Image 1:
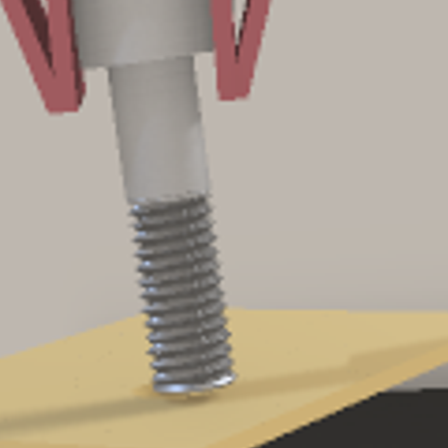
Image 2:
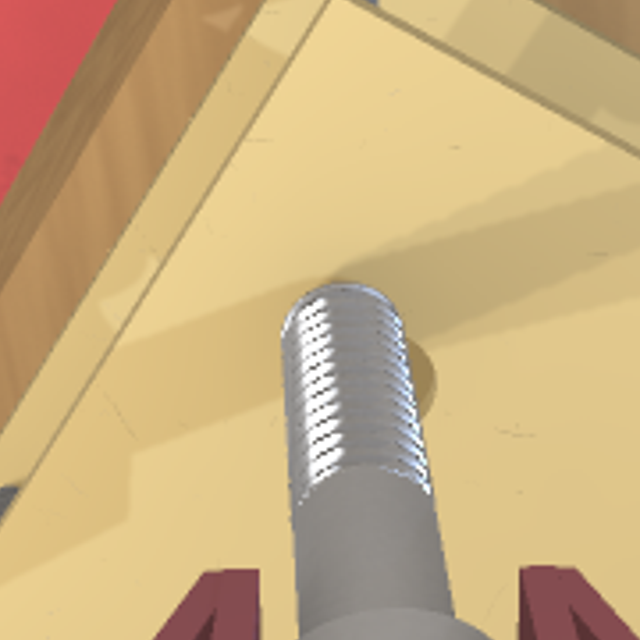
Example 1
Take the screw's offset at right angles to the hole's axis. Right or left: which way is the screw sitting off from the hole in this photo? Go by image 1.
right
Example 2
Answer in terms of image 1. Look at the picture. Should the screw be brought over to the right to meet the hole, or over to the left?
left
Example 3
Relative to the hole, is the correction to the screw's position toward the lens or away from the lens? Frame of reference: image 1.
Away from the lens
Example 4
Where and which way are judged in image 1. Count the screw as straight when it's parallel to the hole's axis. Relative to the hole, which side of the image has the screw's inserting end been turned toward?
Right
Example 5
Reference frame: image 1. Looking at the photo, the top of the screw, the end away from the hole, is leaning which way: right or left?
left
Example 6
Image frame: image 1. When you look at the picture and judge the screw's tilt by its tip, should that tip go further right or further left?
The tip should go further left.
